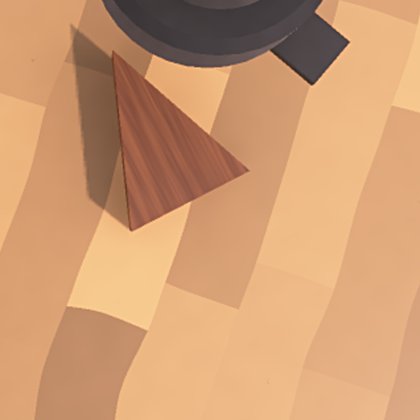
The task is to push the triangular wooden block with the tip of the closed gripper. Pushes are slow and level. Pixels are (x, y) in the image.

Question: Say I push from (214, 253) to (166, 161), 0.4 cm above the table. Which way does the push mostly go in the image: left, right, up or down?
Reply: up

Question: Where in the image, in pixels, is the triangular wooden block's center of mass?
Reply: (162, 151)

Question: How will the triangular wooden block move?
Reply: It slides along with almost no turn.
